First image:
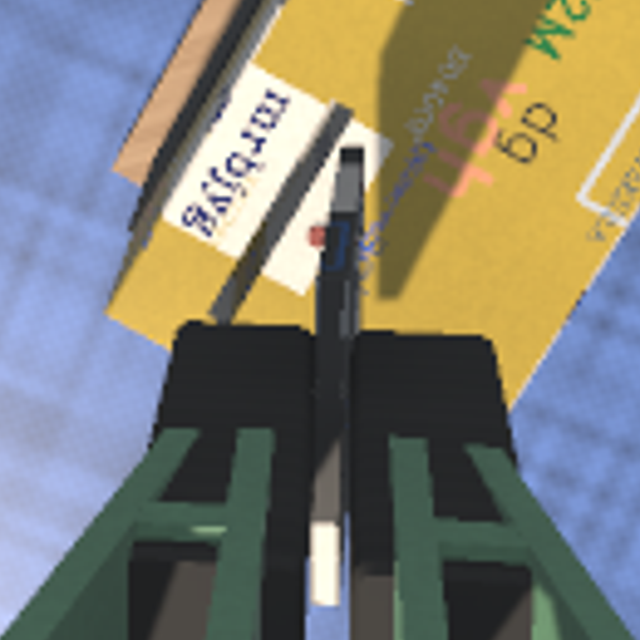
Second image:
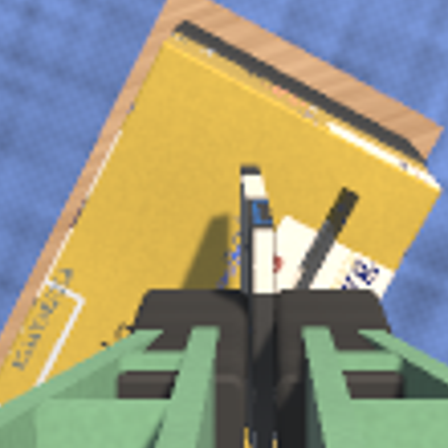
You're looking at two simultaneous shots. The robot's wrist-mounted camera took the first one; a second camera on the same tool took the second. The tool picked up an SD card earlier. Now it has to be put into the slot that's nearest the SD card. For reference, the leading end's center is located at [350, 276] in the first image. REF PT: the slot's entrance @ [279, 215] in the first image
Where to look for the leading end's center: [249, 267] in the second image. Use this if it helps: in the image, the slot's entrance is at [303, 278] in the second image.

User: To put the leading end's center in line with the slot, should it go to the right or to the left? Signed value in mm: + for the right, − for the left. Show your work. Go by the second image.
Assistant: Leading end at [249, 267], slot at [303, 278]
Gap along the axis ≈ 6.7 mm
Pushed straight in, it lands at [250, 254]
Its miss has a component of 53.5 px to the left
Scale that way ≈ 8.22 px/mm
Offset = 53.5 / 8.22 = 6.5 mm
Answer: 6.5
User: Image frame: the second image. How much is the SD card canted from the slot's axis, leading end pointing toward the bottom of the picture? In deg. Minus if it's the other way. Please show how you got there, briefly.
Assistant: Leading end at [249, 267]
30 mm back along its center line: [262, 347]
If it were straight, that would be at [244, 337]
The difference has a component of 9.8 px toward the bottom of the picture
At about 10.16 px/mm, that's 9.8 / 10.16 = 1.0 mm
Its back end leans asin(1.0 / 30) = 2° that way, so its leading end points toward the top of the picture
Answer: -2
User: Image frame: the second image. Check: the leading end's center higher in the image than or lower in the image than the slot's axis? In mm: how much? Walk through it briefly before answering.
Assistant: Leading end at [249, 267], slot at [303, 278]
Gap along the axis ≈ 6.7 mm
Pushed straight in, it lands at [250, 254]
Its miss has a component of 23.3 px toward the top of the picture
Scale that way ≈ 8.03 px/mm
Offset = 23.3 / 8.03 = 2.9 mm
Answer: 2.9 mm higher
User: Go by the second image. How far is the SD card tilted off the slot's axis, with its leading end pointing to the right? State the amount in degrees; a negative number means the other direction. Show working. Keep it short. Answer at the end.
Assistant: Leading end at [249, 267]
30 mm back along its center line: [262, 347]
If it were straight, that would be at [244, 337]
The difference has a component of 17.7 px to the right
At about 10.57 px/mm, that's 17.7 / 10.57 = 1.7 mm
Its back end leans asin(1.7 / 30) = 3° that way, so its leading end points to the left
Answer: -3
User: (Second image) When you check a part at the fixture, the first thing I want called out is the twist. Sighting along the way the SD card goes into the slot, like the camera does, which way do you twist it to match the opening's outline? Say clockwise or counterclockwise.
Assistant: clockwise
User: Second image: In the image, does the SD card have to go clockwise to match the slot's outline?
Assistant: Yes.
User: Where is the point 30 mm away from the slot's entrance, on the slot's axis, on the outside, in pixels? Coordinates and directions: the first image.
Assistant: [265, 359]
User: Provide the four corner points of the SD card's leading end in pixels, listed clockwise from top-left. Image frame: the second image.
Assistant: [240, 165], [258, 165], [258, 364], [240, 364]
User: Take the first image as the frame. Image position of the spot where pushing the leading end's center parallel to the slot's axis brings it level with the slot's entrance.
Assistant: [349, 247]
